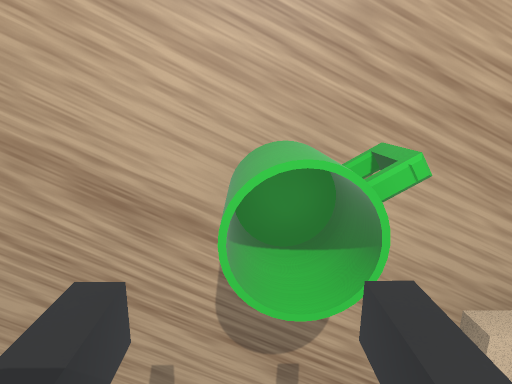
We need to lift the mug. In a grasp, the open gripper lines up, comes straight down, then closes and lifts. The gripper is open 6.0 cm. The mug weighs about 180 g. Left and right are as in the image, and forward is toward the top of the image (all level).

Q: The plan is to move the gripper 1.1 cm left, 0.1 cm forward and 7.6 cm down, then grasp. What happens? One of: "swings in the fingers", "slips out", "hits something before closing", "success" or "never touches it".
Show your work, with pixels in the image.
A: Open fingertips: (159, 216) and (286, 216)
Their height above the table: 5.5 cm
Way in: clear.
The fingers overlap it by 2.3 cm from their tips.
Width at the pads: 0.5 cm
Once gripped, the pads press on it about 5° from head-on.
Weight: about 180 g
Center of mass: (300, 207), 3.9 cm horizontally from the middle of where it's gripped
The pads can hold that.
Answer: success

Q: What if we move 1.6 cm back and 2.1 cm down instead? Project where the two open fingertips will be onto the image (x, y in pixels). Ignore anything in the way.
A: (154, 318) and (336, 317)

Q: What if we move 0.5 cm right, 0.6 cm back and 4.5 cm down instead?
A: (182, 257) and (335, 256)
